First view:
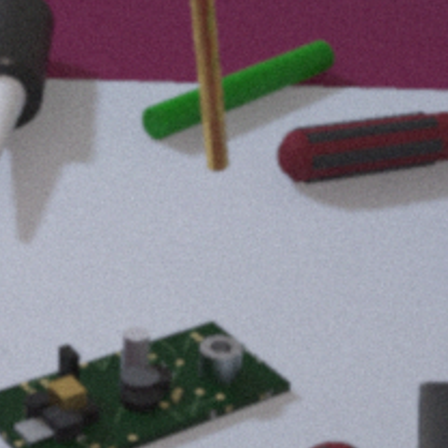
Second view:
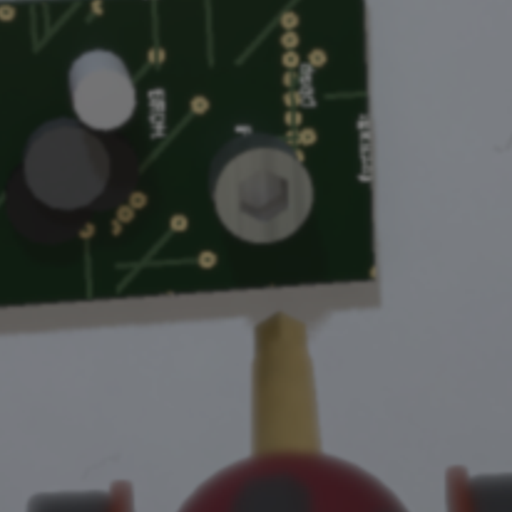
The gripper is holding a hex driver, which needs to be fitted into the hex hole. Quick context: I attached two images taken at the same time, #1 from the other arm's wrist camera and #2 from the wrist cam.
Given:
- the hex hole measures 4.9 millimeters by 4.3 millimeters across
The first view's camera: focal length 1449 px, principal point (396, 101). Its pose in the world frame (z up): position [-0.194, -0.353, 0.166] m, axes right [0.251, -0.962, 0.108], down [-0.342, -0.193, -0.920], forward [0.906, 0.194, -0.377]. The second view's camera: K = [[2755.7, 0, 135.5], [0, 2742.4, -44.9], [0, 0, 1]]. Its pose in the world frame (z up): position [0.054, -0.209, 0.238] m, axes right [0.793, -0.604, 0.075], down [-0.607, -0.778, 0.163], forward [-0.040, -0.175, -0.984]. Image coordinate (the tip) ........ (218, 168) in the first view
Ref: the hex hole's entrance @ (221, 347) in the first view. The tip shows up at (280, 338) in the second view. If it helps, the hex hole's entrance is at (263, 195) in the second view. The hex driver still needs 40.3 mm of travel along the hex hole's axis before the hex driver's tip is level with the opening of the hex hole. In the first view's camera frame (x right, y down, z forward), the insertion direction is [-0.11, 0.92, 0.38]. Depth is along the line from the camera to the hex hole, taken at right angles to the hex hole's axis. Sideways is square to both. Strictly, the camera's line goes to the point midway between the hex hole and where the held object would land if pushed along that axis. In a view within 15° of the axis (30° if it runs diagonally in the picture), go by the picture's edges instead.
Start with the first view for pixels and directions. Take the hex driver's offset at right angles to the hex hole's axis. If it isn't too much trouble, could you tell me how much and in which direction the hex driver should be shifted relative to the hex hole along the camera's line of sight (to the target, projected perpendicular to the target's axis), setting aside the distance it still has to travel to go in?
2.2 mm away from the camera

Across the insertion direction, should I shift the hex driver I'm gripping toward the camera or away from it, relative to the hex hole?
I should shift it away from the camera.

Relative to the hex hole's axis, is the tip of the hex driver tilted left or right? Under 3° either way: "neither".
Right

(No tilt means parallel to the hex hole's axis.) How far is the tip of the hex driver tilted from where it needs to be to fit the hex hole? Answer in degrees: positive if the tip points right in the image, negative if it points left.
+8.5°

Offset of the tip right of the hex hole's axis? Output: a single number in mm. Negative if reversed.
-2.9

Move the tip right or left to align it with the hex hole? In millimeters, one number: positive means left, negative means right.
-2.9

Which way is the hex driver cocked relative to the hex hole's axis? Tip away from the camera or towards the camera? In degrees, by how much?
Towards, 0.8°

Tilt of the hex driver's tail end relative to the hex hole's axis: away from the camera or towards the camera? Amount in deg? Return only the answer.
Away, 0.8°
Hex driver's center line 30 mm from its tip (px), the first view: (203, 16)
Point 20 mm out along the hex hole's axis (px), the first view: (227, 258)
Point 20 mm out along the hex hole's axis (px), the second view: (294, 258)
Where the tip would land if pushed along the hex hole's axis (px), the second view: (221, 199)
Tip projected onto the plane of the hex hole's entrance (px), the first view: (205, 352)

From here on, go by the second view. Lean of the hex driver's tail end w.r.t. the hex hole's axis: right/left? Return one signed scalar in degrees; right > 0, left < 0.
-3.9
